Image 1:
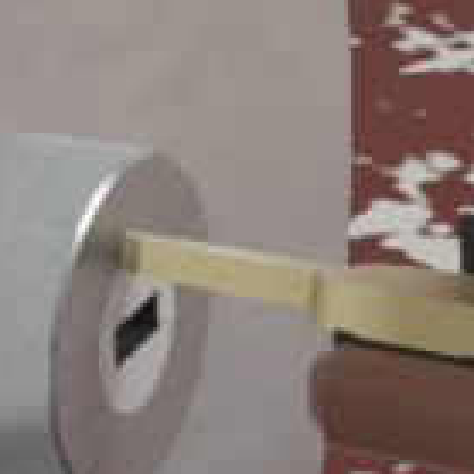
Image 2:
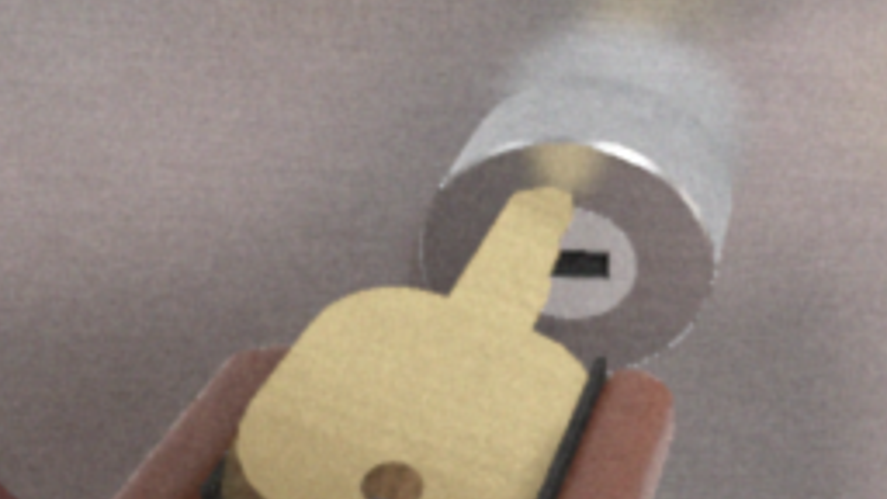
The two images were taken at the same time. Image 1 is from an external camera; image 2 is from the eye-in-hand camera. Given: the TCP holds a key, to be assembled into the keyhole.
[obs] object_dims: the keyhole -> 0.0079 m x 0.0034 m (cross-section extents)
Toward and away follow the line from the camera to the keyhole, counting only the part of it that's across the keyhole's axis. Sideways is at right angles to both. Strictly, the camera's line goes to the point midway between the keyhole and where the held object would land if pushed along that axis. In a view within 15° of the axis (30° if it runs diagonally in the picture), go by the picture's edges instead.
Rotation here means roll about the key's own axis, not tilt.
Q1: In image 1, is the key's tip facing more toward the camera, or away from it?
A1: Away
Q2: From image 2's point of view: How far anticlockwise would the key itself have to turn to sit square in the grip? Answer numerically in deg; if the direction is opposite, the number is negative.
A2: 22
